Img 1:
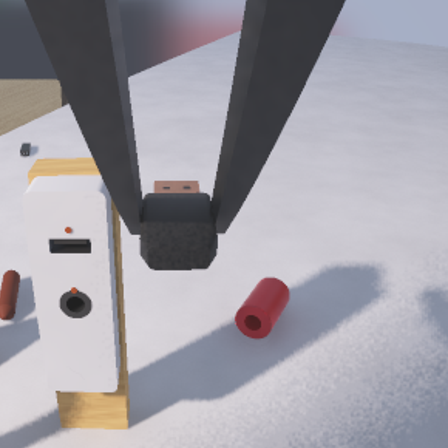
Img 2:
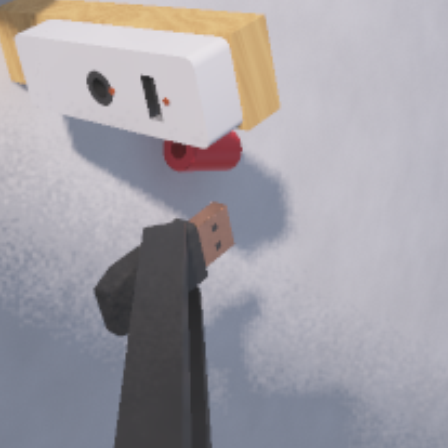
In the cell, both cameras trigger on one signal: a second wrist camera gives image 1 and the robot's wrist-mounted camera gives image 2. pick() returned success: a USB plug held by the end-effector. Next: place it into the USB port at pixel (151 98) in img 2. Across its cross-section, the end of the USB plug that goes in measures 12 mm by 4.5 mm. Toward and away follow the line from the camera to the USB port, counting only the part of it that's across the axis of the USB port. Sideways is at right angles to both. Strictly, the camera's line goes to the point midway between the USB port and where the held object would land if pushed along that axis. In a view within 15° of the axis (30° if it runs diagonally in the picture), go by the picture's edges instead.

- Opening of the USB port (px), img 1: [69, 246]
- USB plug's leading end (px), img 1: [176, 188]
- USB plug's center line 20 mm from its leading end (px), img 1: [177, 218]
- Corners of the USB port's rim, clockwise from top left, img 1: [48, 238], [90, 238], [91, 253], [50, 253]
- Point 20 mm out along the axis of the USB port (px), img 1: [57, 280]
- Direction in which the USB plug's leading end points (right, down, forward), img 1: [0.04, -0.41, 0.91]
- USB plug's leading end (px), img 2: [224, 222]
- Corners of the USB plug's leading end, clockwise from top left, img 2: [213, 200], [227, 204], [235, 244], [221, 240]
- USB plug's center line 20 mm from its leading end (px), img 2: [170, 265]
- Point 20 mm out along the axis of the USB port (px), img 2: [93, 133]
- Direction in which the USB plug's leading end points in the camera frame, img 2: [0.67, -0.37, 0.64]
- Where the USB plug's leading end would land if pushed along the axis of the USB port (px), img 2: [228, 219]
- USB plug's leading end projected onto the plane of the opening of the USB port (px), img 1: [176, 185]

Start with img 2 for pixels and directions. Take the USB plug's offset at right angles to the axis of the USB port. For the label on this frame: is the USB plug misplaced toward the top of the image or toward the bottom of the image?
Bottom

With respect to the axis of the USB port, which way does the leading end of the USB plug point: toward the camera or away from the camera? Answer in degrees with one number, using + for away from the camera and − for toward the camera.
-0.4

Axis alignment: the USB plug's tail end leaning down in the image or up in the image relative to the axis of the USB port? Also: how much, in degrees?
Down, 0.1°
